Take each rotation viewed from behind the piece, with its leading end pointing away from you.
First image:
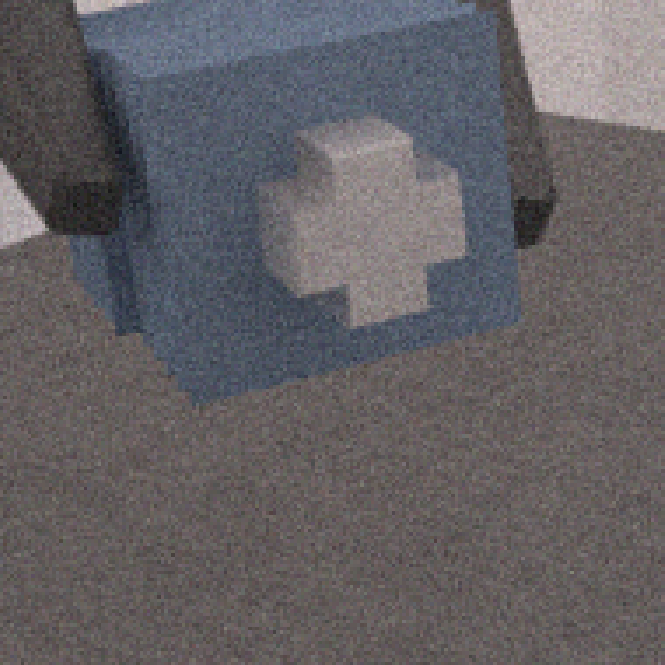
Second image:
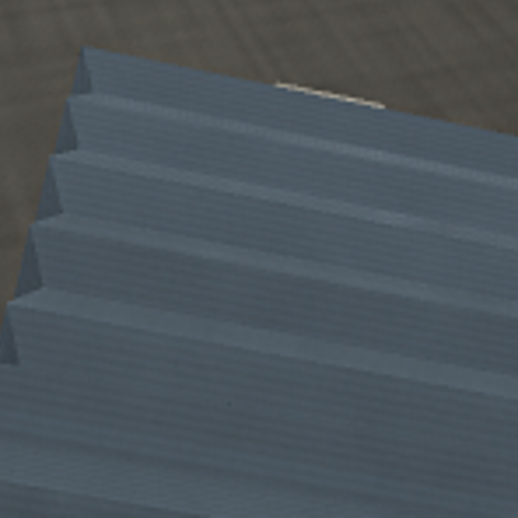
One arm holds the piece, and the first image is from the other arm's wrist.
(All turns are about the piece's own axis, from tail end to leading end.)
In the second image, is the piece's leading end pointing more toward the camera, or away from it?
away
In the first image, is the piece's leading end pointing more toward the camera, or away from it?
toward
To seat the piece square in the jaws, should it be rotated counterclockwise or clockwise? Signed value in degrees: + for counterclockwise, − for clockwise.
15
